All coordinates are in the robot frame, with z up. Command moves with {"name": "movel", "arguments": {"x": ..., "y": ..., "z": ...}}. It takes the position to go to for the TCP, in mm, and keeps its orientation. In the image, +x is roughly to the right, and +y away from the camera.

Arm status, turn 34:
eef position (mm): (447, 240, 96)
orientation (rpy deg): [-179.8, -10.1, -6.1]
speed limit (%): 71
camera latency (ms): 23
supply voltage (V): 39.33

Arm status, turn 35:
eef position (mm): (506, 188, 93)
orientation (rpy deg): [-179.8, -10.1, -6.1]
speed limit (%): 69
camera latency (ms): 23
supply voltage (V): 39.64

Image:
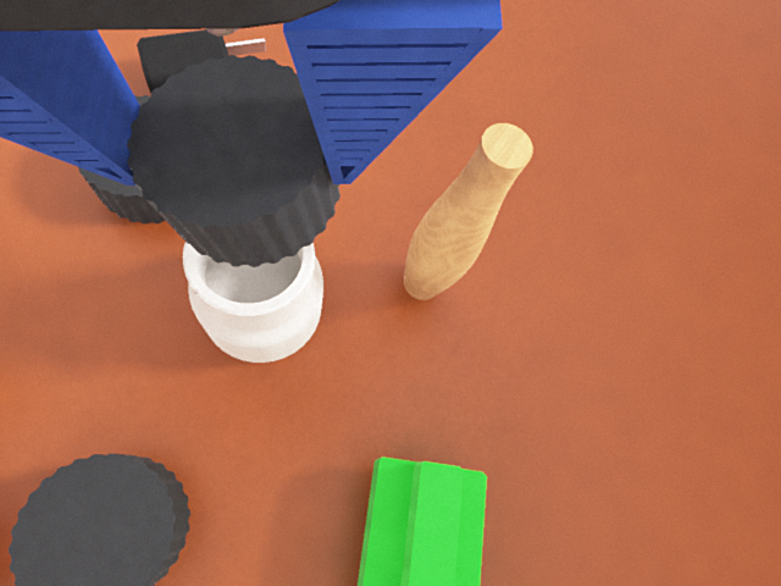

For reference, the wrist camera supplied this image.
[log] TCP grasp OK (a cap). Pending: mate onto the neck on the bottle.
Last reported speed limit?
69%

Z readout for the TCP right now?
93 mm

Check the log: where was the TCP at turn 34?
(447, 240, 96)

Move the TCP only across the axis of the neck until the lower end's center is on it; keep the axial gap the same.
{"name": "movel", "arguments": {"x": 502, "y": 180, "z": 93}}
